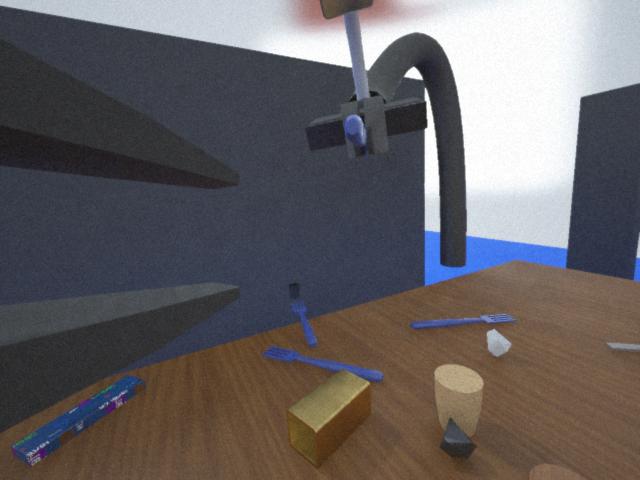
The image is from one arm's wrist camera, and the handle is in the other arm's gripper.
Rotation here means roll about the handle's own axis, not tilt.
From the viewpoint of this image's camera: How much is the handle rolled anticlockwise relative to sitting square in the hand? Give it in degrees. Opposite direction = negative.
-12
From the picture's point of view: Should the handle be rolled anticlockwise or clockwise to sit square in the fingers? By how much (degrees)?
12° anticlockwise
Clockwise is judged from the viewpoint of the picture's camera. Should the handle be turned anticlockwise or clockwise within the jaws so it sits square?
Anticlockwise
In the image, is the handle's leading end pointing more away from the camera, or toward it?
Toward
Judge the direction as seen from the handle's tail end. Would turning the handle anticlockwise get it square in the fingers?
No
